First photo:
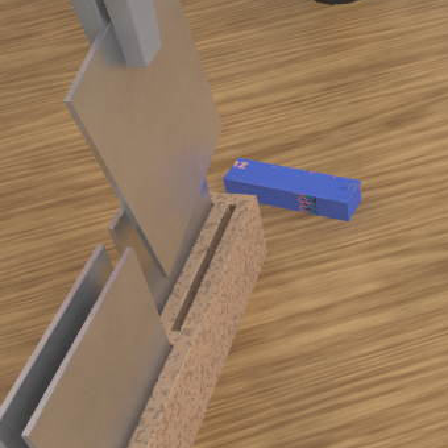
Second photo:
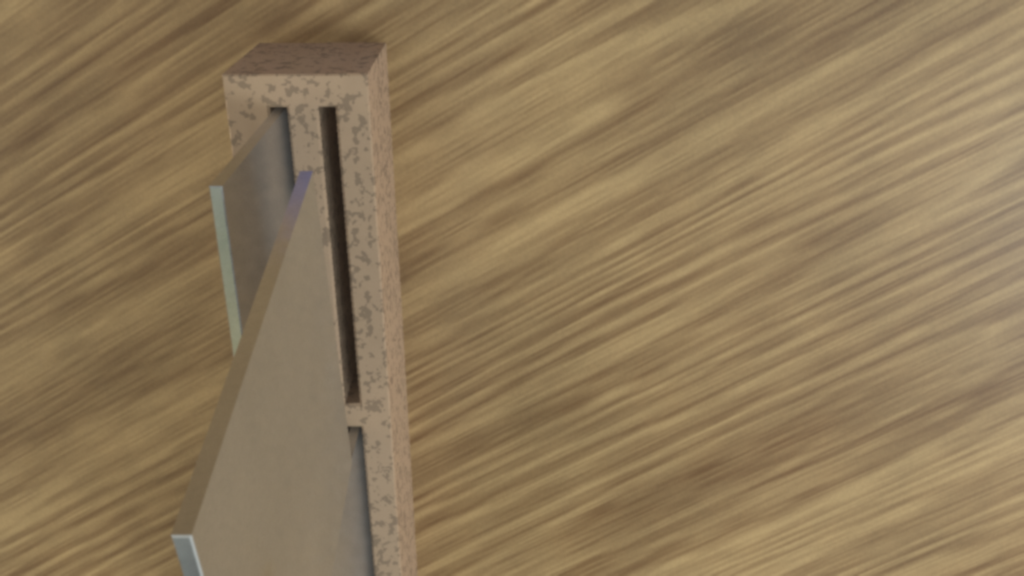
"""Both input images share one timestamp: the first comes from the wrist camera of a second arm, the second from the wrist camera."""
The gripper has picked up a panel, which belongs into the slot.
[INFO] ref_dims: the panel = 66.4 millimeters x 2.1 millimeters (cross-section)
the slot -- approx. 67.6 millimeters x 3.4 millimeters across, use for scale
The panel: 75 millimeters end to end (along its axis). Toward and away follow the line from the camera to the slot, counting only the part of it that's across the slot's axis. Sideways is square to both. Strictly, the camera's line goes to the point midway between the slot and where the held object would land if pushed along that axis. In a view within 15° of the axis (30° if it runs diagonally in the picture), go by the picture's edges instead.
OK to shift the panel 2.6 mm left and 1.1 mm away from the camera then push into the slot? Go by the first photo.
No. Swing the panel's back end 5.3 degrees right and 9.5 degrees away from the camera, pivoting on its leading end. Then make that move, and slide it straight in.
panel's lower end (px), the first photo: (194, 198)
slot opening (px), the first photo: (205, 261)
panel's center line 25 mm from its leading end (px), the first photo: (172, 146)
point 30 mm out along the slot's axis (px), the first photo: (187, 198)
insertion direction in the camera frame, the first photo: [0.10, 0.66, 0.75]
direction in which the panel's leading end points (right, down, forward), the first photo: [0.14, 0.50, 0.85]
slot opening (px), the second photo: (340, 266)
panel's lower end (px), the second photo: (329, 331)
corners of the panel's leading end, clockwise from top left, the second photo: (300, 174), (313, 174), (351, 458), (341, 458)
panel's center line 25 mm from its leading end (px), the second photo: (305, 428)
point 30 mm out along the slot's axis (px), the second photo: (314, 332)
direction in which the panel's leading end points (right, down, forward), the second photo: [0.00, -0.59, 0.81]
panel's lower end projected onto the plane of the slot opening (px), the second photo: (353, 264)
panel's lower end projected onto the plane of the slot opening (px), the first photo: (212, 261)
